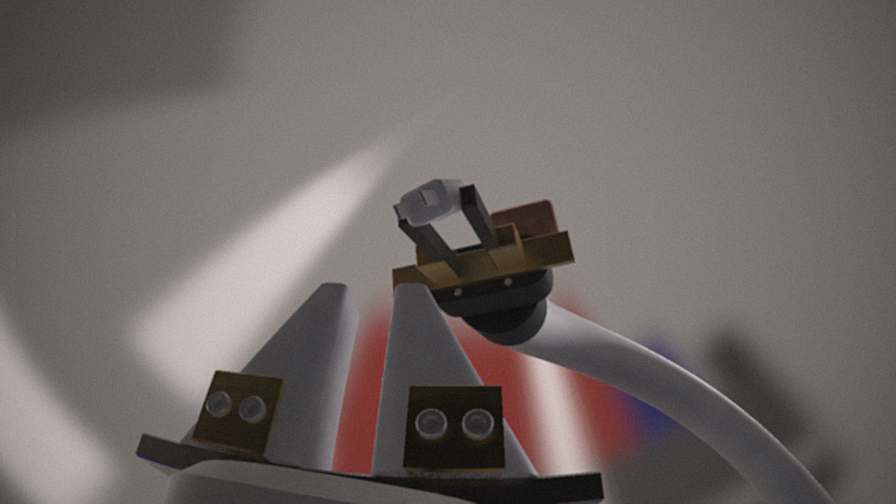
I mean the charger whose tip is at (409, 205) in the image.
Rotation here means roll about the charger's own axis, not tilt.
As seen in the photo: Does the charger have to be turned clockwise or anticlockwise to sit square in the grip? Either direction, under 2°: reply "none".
Clockwise

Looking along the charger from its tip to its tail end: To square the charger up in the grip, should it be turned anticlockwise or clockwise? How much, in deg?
Clockwise, 11°

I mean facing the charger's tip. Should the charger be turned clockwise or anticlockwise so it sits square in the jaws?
Clockwise
